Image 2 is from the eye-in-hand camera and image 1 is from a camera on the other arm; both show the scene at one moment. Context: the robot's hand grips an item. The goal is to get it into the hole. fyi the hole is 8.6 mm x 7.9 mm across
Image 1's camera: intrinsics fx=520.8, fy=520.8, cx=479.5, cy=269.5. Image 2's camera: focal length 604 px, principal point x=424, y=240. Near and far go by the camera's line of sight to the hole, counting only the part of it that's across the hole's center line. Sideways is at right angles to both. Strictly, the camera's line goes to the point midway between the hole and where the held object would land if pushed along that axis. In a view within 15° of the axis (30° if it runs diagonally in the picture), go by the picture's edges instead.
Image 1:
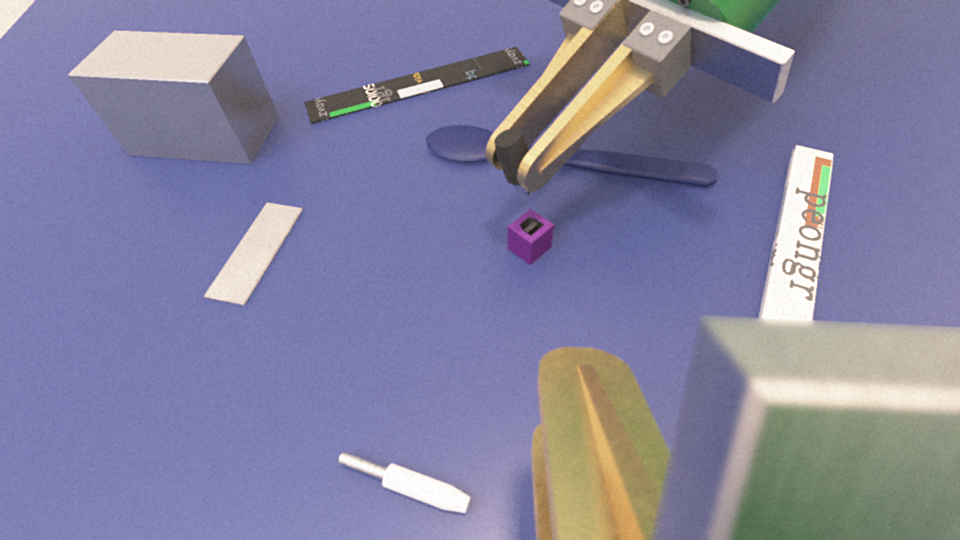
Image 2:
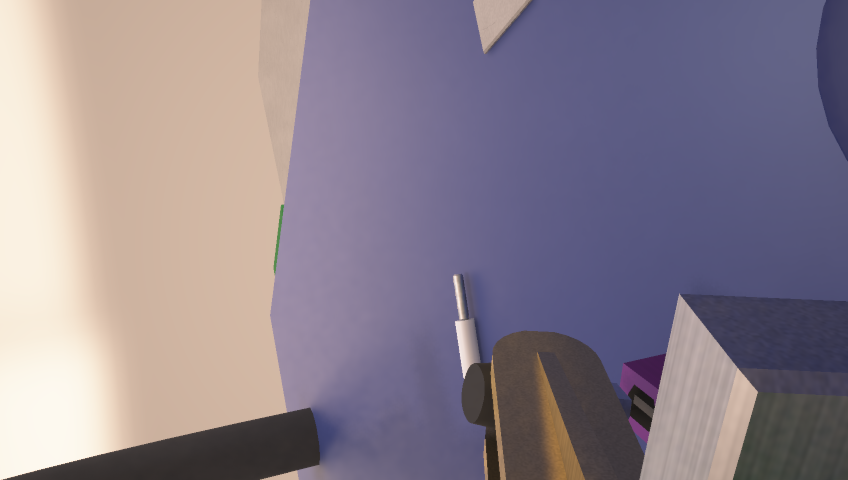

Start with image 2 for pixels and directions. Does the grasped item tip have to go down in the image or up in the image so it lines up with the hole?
Down

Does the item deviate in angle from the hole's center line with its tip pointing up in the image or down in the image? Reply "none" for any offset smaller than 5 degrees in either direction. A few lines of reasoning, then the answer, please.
Tip at x=618, y=407
30 mm back along its center line: x=478, y=393
If it were straight, that would be at x=482, y=442
The difference has a component of 48.5 px up in the image
At about 5.81 px/mm, that's 48.5 / 5.81 = 8.3 mm
Its tail end leans asin(8.3 / 30) = 16° that way, so its tip points down in the image
Final answer: Down

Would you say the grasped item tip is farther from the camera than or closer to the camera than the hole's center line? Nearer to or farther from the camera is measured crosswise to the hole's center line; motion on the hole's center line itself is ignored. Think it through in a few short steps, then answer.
Image 2: tip at x=618, y=407, hole at x=641, y=407
Image 1: tip at x=528, y=197, hole at x=530, y=225
Let g be the gap along the axis, d the offset away from image 2's camera, and s the offset downward in image 2
s ≈ -1.2 mm
In image 2 it looks 4.0 mm out along the axis: 0.8 g + 0.6 d = 4.0
In image 1 it looks 11.7 mm out along the axis: 0.66 g - 0.75 d + 0.03 s = 11.7
Solving: g = 10.1 mm, d = -6.8 mm
Final answer: Closer
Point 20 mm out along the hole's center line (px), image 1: x=532, y=191
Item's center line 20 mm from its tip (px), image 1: x=515, y=160
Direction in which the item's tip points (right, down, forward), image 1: [0.32, 0.61, 0.73]
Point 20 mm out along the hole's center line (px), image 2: x=561, y=428
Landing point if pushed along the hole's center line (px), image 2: x=659, y=396
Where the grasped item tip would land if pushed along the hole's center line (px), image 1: x=528, y=213

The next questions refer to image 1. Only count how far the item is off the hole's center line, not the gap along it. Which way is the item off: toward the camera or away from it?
Away from the camera, 6.7 mm.

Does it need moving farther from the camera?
No.
